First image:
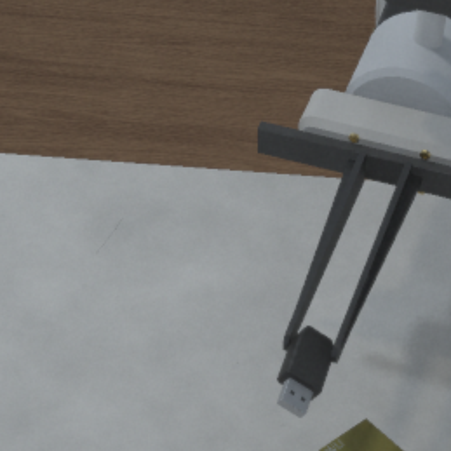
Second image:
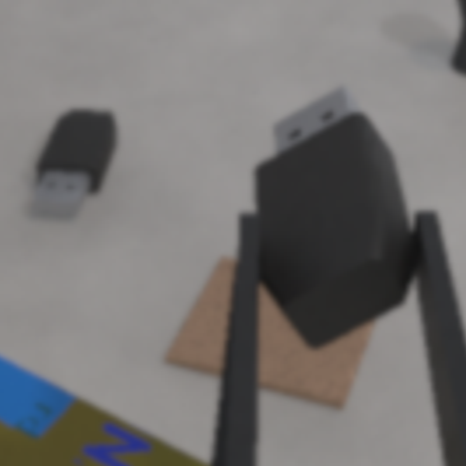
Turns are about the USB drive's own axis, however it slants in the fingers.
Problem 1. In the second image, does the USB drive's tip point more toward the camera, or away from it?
Away

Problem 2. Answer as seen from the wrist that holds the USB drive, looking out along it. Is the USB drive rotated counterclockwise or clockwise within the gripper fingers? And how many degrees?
Counterclockwise, 31 degrees
